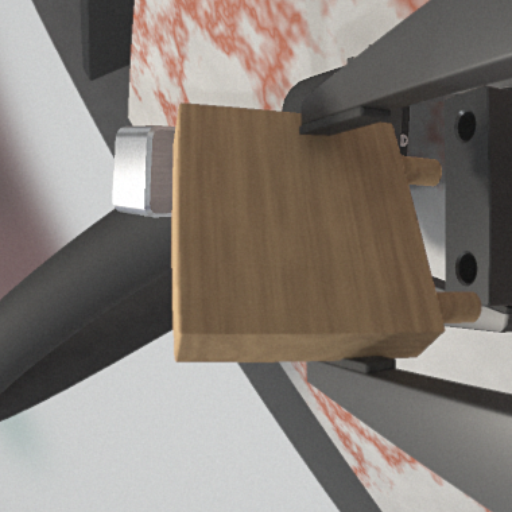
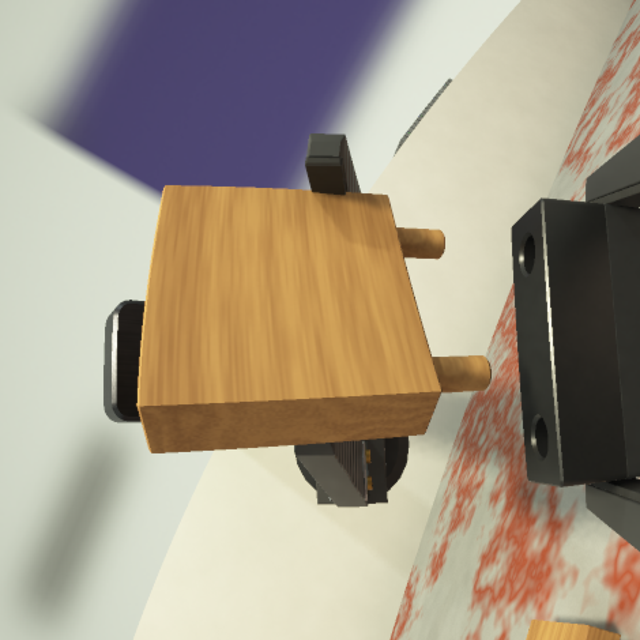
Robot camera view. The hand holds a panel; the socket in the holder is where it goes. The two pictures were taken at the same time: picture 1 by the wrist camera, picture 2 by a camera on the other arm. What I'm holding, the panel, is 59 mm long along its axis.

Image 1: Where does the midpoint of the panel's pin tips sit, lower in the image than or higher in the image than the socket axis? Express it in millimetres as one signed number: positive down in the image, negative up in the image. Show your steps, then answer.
Leading end at (455, 235), socket at (466, 196)
Gap along the axis ≈ 10.8 mm
Pushed straight in, it lands at (492, 236)
Its miss has a component of 38.8 px down in the image
Scale that way ≈ 4.27 px/mm
Offset = 38.8 / 4.27 = 9.1 mm
Final answer: 9.1
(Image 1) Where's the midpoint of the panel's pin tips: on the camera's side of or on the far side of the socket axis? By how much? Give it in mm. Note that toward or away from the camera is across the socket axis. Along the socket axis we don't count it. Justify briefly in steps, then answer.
Image 1: leading end at (455, 235), socket at (466, 196)
Image 2: leading end at (461, 302), socket at (532, 344)
Let g be the gap along the axis, d the offset away from image 1's camera, and s the offset downward in image 1
s ≈ 9.1 mm
In image 1 it looks 1.8 mm out along the axis: 0.78 g + 0.63 d - 0.02 s = 1.8
In image 2 it looks 14.0 mm out along the axis: 0.93 g - 0.36 d + 0.03 s = 14.0
Solving: g = 10.8 mm, d = -10.2 mm
Final answer: 10.2 mm to the camera's side
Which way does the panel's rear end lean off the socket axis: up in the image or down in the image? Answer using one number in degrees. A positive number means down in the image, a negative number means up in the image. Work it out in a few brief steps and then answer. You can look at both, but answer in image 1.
Leading end at (455, 235)
50 mm back along its center line: (222, 224)
If it were straight, that would be at (230, 231)
The difference has a component of 5.7 px up in the image
At about 5.44 px/mm, that's 5.7 / 5.44 = 1.0 mm
Its rear end leans asin(1.0 / 50) = 1° that way, so its leading end points down in the image
Final answer: -1
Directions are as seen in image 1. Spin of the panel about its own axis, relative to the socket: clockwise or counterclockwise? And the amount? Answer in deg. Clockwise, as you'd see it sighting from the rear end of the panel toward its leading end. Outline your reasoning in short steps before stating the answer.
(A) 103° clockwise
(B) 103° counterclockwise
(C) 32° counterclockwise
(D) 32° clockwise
Across its leading end, its midline runs from (433, 162) to (478, 320)
Matched to the socket, that would run from (456, 143) to (451, 329)
So it's rolled about 32° counterclockwise
Final answer: C
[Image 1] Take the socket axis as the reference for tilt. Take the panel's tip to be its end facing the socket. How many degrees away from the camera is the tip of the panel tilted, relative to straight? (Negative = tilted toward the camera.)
-8°
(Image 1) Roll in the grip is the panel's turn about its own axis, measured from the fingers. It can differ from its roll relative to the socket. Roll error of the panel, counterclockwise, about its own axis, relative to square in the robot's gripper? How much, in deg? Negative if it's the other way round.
32
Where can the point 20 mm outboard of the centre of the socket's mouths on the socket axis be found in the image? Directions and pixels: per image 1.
(396, 191)
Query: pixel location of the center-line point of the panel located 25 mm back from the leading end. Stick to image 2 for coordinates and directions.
(335, 302)
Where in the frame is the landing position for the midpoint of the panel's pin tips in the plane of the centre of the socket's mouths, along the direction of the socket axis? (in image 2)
(512, 303)
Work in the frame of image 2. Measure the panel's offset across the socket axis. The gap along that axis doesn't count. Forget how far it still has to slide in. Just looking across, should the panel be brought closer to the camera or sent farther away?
closer
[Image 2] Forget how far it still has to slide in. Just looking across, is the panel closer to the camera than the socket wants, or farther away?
farther away
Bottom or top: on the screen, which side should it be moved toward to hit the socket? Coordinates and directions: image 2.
bottom
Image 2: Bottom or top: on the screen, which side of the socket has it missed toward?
top
